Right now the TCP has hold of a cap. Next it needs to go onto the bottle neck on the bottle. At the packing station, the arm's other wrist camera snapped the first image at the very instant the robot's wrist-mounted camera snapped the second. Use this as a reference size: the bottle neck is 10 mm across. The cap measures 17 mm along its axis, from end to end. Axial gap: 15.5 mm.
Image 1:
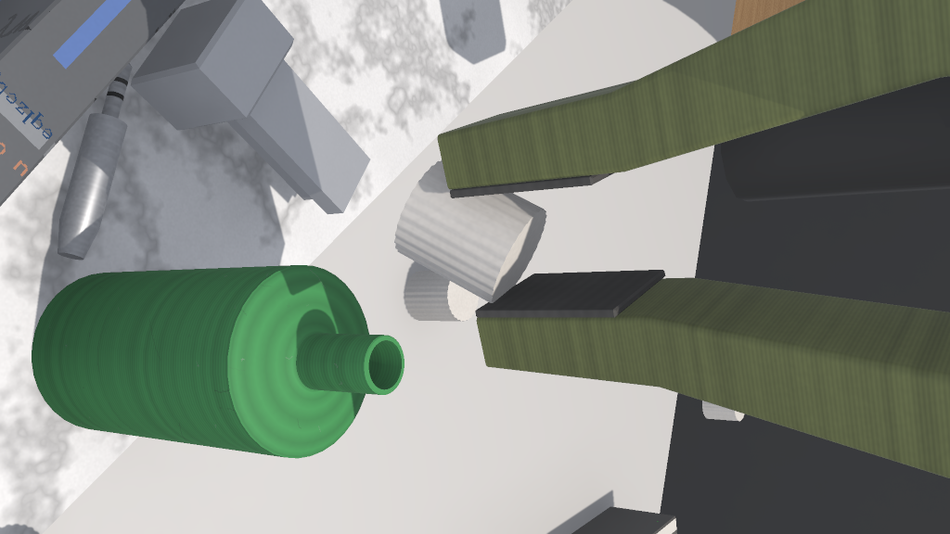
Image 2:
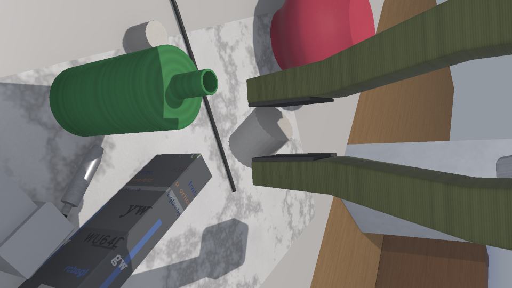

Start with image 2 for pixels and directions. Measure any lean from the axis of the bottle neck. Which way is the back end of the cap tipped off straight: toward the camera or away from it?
The back end is tipped toward the camera.

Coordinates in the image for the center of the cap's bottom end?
[247, 150]

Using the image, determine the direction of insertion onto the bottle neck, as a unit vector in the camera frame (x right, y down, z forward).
[-0.83, 0.03, 0.56]

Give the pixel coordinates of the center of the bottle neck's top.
[209, 81]

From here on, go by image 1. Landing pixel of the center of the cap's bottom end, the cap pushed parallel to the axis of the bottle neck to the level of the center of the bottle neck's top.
[349, 212]

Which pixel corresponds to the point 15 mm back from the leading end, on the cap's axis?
[509, 252]

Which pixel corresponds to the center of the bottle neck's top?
[385, 364]

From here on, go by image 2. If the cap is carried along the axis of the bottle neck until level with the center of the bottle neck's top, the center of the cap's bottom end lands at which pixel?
[213, 151]

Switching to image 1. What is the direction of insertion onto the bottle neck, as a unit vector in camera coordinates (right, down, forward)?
[-0.80, 0.03, 0.60]

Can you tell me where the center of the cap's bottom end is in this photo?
[424, 206]

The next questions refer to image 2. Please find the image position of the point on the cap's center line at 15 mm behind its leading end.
[271, 124]

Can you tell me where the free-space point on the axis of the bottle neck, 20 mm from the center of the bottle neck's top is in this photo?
[253, 75]

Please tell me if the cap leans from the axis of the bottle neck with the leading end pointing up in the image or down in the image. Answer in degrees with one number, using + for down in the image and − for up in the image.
34
